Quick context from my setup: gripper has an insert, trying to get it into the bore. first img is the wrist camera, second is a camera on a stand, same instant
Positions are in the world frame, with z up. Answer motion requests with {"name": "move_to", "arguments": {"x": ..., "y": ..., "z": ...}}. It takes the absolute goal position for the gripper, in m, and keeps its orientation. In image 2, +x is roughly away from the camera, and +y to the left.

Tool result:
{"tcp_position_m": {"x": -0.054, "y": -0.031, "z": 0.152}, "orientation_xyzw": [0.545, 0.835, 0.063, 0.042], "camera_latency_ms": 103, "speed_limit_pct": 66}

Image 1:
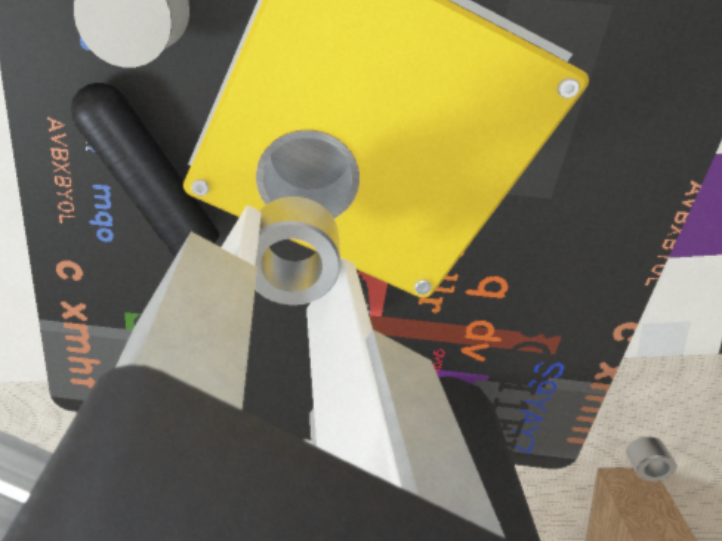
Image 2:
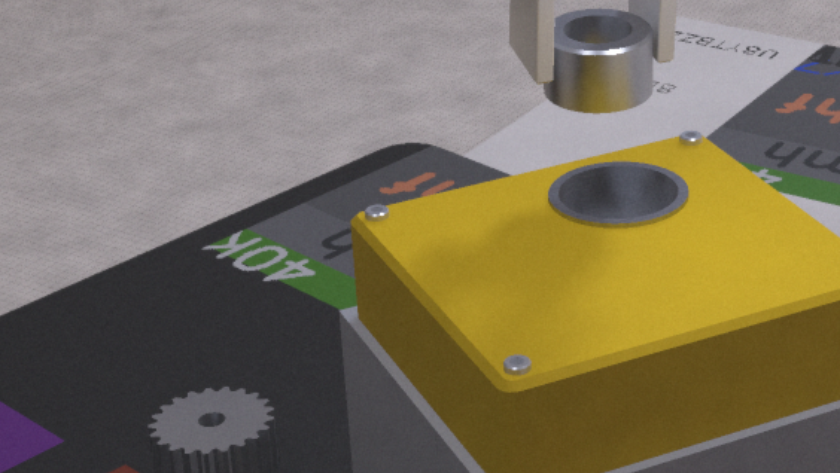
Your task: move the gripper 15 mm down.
{"name": "move_to", "arguments": {"x": -0.054, "y": -0.031, "z": 0.137}}

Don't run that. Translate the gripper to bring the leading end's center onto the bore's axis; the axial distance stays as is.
{"name": "move_to", "arguments": {"x": -0.060, "y": -0.035, "z": 0.152}}
